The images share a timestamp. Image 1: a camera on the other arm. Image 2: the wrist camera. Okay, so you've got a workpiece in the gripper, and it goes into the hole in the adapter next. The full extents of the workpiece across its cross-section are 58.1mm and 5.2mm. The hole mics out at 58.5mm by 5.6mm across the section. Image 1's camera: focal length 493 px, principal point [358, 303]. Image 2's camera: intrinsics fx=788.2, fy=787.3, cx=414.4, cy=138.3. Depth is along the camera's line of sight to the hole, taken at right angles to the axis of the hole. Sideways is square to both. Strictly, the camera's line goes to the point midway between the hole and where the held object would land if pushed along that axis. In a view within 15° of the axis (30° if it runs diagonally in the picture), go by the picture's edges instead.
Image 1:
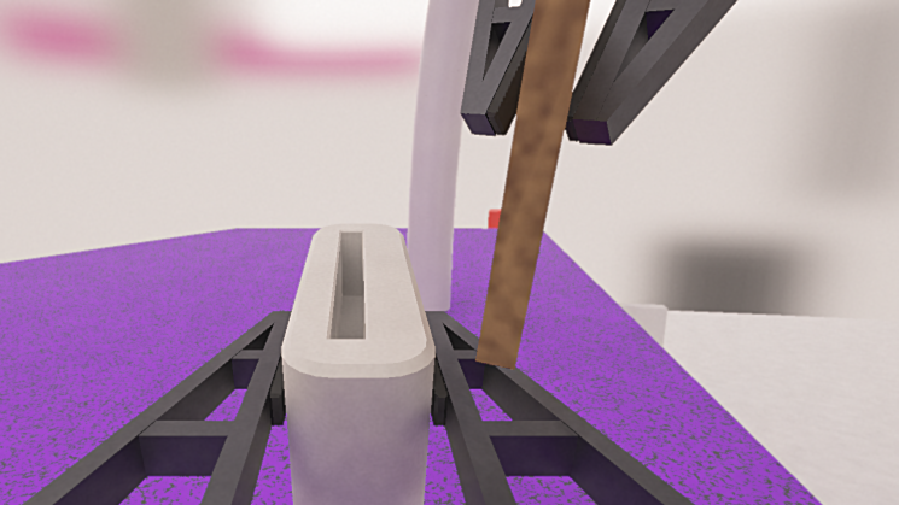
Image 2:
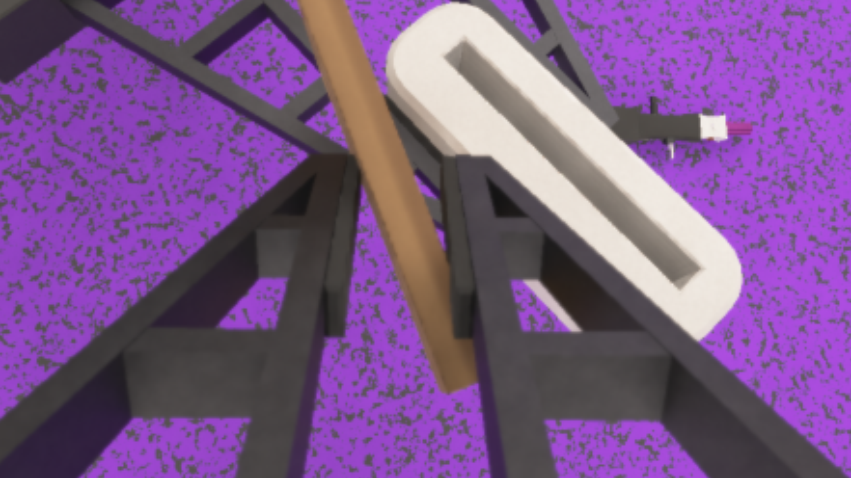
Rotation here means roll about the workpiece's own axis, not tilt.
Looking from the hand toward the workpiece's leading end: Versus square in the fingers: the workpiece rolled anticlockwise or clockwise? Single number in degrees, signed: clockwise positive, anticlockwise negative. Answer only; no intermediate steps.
-21

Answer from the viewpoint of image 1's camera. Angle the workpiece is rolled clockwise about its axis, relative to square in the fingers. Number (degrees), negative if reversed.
-21
